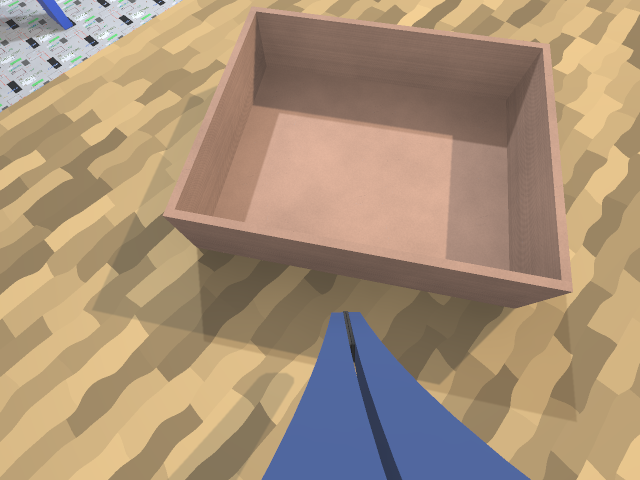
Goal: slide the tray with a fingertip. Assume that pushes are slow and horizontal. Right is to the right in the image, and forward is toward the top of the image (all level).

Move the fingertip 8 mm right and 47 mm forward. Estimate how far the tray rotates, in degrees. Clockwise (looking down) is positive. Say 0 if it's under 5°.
0

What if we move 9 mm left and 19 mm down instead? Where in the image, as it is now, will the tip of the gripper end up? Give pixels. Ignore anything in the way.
[323, 323]

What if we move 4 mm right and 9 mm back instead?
[355, 340]
